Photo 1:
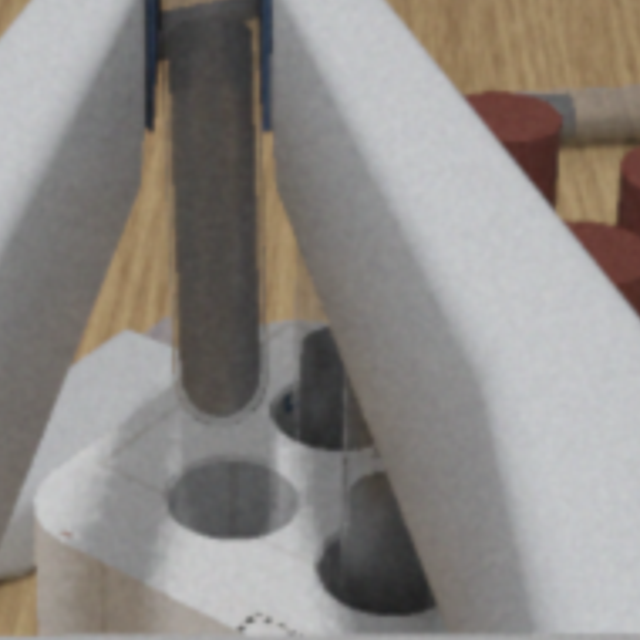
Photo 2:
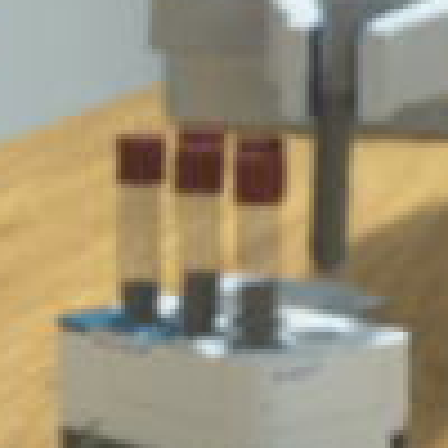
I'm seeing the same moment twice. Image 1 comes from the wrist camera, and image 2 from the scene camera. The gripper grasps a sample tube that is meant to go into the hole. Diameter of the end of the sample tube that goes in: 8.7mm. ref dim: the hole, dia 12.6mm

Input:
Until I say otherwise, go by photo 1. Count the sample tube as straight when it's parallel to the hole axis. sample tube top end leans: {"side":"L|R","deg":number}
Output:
{"side":"L","deg":2}
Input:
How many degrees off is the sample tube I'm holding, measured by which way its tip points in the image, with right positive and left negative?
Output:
2°
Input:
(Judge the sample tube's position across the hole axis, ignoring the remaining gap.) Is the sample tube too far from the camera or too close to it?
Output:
Too close to the camera, by 4 mm.
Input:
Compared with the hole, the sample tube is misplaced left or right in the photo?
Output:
Left
